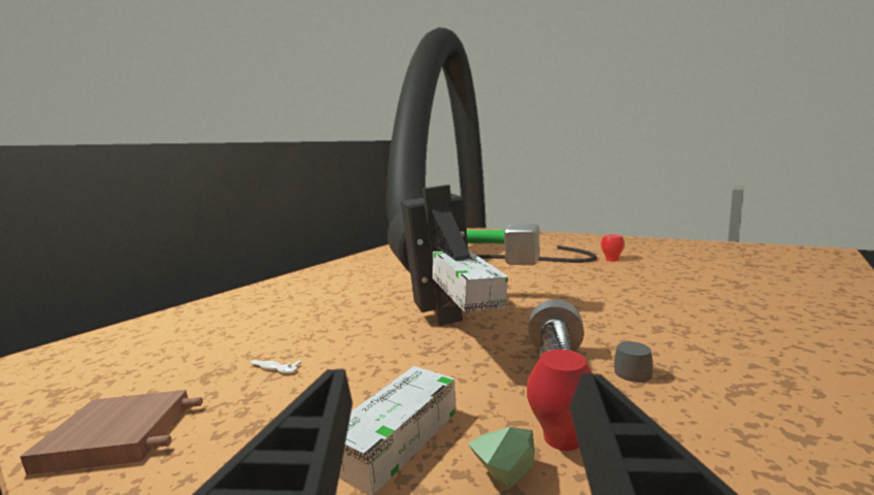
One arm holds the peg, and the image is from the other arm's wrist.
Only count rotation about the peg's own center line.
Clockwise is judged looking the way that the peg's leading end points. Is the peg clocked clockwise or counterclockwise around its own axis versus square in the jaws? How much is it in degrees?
8.0 deg counterclockwise
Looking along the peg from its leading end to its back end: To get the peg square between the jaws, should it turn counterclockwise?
yes
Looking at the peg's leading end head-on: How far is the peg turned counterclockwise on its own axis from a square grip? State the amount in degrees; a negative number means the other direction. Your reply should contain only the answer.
-8.0
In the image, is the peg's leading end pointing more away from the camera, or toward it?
toward
